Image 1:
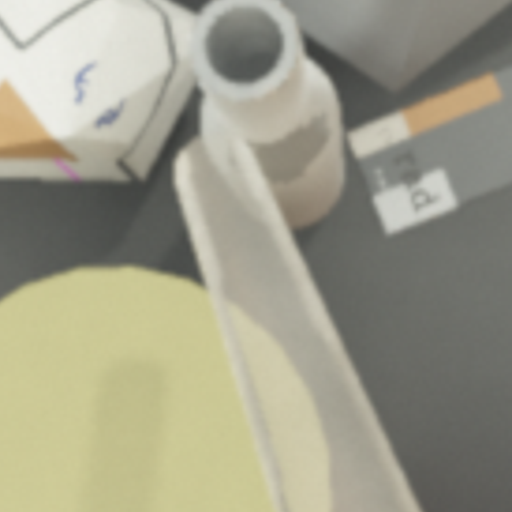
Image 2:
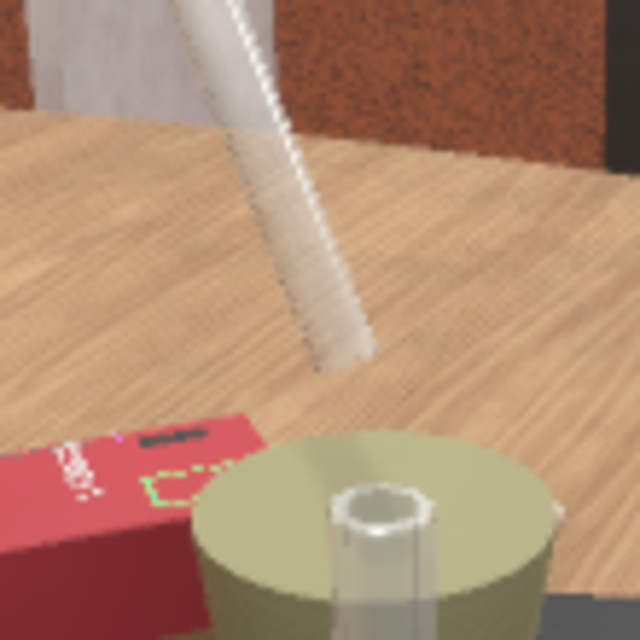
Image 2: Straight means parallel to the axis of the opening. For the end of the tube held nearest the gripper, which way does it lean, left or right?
left
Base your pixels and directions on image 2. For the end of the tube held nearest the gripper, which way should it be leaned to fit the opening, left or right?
right
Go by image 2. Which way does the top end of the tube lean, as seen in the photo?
Left
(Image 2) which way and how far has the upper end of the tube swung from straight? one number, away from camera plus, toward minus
+20.2°
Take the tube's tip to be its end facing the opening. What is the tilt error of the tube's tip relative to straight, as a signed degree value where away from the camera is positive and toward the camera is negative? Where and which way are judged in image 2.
-20.2°
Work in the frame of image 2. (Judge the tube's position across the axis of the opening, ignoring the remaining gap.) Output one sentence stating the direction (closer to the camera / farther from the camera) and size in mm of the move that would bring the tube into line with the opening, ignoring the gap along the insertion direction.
Move it 17.3 mm closer to the camera.
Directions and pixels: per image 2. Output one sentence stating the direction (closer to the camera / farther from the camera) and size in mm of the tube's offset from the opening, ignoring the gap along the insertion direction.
The tube is 17.3 mm farther from the camera.
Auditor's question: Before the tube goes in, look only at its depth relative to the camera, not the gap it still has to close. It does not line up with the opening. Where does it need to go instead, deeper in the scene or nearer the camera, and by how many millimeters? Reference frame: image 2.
Nearer the camera, 17.3 mm
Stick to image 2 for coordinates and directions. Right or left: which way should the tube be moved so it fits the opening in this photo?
right
